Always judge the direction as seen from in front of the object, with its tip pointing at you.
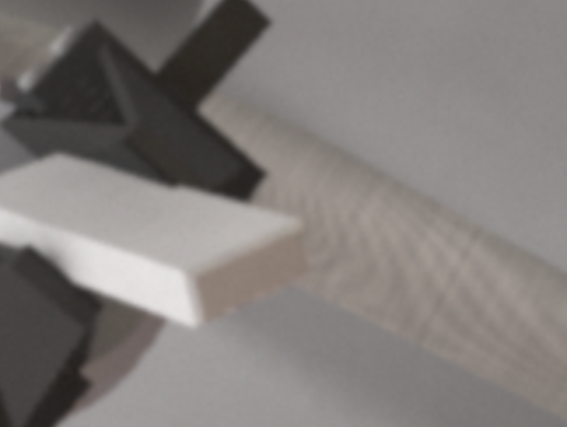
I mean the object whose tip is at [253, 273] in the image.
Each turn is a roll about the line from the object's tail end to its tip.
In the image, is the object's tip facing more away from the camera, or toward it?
Toward
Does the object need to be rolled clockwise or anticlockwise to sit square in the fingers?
Anticlockwise
